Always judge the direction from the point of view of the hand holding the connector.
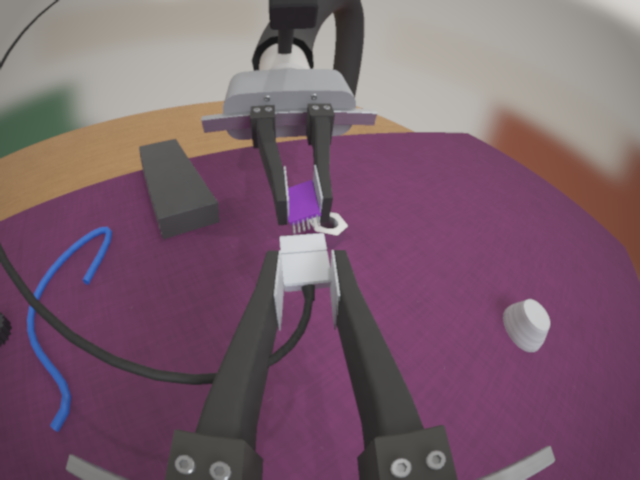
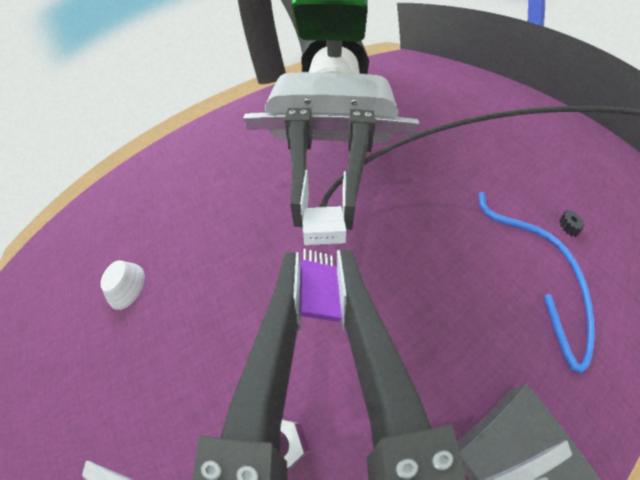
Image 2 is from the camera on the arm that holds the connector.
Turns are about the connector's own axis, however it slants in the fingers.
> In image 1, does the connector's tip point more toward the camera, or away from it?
toward
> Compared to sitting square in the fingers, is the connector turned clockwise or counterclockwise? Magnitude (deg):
clockwise, 22°
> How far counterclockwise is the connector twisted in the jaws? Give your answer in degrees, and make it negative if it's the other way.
-22
